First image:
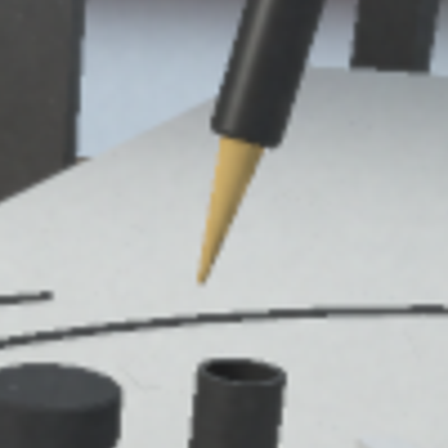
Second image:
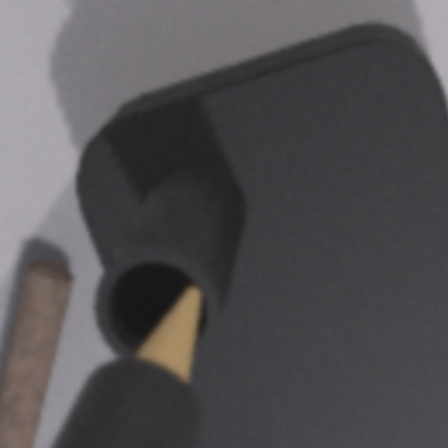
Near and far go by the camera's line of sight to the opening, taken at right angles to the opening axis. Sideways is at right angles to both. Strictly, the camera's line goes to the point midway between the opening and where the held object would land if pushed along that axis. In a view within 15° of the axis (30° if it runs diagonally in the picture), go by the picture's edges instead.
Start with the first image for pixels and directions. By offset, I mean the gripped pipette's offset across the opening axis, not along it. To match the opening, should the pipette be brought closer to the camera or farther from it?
Farther

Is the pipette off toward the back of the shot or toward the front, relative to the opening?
Toward the front

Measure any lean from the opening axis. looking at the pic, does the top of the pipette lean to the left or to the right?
right

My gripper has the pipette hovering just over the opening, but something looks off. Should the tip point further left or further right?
Further right.

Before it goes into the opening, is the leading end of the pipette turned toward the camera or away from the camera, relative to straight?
toward

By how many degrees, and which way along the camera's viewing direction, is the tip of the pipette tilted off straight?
7° toward the camera

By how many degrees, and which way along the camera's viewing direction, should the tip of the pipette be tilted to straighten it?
7° away from the camera

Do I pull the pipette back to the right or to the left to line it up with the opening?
right

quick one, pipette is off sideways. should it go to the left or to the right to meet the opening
to the right
